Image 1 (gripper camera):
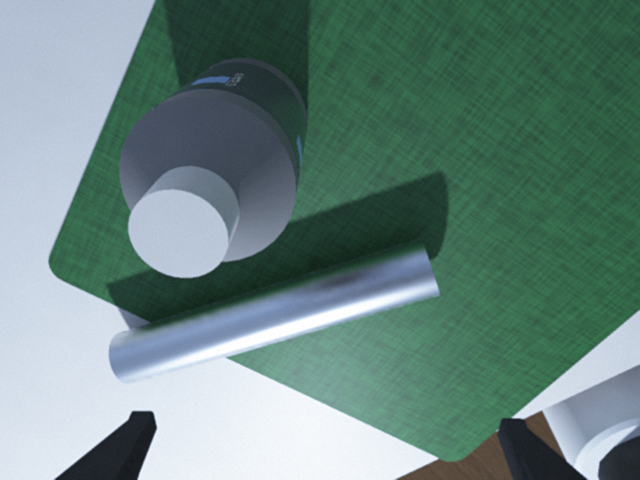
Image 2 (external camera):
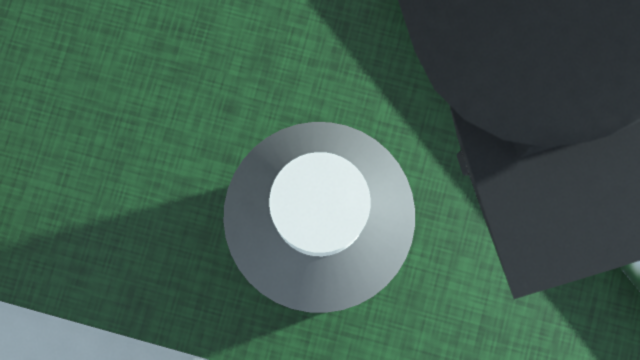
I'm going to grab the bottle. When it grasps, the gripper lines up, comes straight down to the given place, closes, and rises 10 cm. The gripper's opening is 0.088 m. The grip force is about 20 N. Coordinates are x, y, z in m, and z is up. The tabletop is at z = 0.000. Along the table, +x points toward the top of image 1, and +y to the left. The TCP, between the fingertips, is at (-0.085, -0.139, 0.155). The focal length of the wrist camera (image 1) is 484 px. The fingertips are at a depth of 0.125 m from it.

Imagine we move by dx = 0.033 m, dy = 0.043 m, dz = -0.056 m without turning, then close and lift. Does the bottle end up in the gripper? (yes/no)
yes

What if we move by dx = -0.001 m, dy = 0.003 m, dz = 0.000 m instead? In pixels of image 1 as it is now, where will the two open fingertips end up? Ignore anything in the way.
(144, 422) and (484, 429)

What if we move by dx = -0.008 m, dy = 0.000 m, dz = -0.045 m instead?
(201, 332) and (454, 336)
